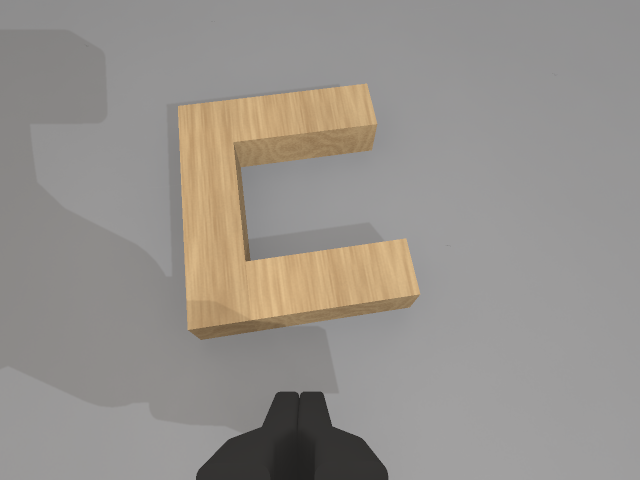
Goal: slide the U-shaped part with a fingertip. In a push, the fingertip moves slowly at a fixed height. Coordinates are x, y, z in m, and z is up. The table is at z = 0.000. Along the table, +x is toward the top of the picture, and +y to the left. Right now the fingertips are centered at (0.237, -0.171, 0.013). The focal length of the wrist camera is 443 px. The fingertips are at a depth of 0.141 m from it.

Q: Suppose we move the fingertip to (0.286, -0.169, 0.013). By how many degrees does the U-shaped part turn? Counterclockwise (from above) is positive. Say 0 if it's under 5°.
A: 0

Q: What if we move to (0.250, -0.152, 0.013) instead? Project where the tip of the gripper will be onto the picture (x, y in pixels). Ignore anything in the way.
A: (241, 386)

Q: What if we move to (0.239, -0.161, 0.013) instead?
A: (267, 421)

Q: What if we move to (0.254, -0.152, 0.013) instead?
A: (243, 372)

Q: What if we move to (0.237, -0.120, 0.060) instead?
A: (58, 429)
